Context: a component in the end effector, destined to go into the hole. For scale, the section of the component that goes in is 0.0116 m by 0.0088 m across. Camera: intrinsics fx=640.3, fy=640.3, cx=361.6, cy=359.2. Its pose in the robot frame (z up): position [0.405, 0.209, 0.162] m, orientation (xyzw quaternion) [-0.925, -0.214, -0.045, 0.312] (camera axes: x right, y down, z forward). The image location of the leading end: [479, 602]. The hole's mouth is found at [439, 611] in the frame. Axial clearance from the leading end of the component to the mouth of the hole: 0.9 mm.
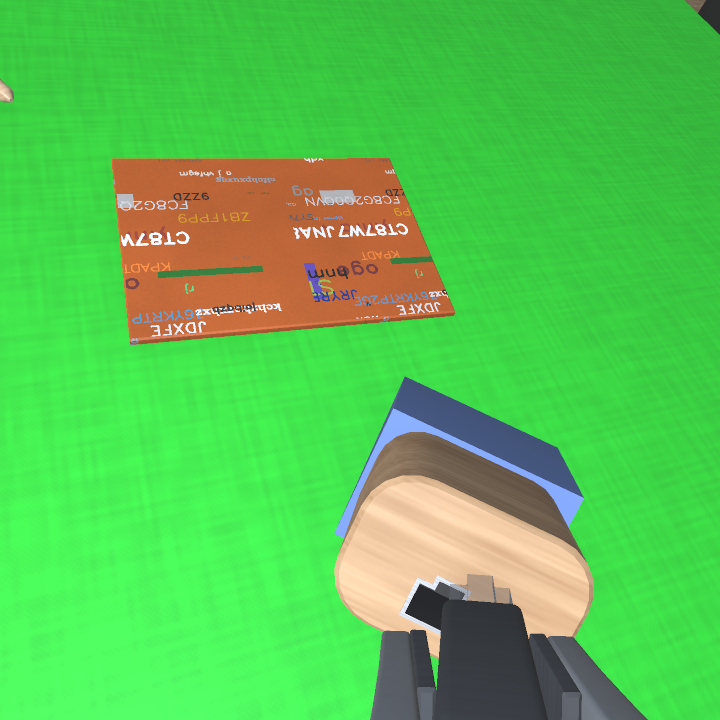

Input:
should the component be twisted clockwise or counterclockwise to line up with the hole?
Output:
clockwise
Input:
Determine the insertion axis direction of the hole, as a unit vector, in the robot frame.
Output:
[0.00, 0.72, -0.69]
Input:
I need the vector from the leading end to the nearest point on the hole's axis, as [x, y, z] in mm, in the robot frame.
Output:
[-5.8, -4.0, -4.2]
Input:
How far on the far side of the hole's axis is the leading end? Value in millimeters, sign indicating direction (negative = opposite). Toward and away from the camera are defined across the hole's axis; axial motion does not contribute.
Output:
-2.3
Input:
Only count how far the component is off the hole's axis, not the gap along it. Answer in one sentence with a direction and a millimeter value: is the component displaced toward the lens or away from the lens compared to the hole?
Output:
It is displaced 2.3 mm toward the lens.
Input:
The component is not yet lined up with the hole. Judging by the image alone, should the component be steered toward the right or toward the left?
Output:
Toward the left
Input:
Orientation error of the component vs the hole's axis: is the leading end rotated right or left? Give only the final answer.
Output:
Right
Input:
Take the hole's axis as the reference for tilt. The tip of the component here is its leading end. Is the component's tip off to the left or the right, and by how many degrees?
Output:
The right, 2°
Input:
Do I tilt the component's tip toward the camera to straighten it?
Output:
Yes.
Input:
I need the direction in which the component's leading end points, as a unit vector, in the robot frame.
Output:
[0.09, 0.65, -0.76]
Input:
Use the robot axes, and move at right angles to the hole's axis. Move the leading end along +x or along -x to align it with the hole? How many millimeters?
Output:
-x, 5.8 mm
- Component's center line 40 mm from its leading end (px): [487, 713]
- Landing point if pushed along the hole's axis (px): [478, 600]
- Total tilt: 7°
